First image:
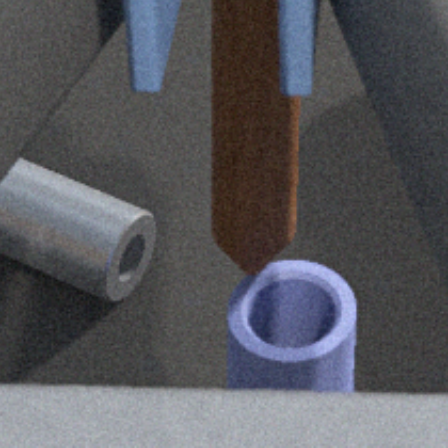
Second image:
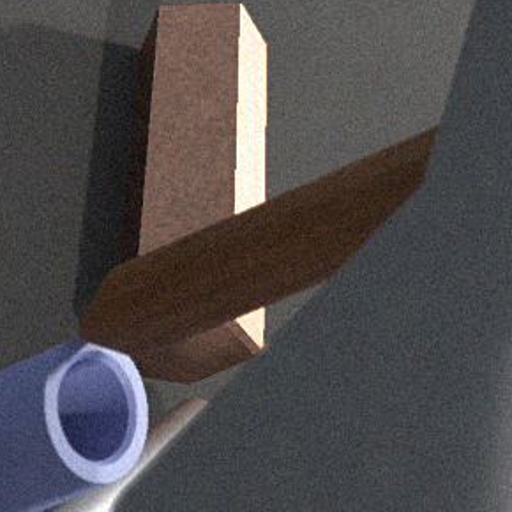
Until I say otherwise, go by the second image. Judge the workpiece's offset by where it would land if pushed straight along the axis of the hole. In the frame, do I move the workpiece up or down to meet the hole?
down

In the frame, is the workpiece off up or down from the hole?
up

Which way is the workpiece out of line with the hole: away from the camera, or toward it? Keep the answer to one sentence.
It is out of line away from the camera.

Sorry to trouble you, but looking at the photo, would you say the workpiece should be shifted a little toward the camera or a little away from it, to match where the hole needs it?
toward
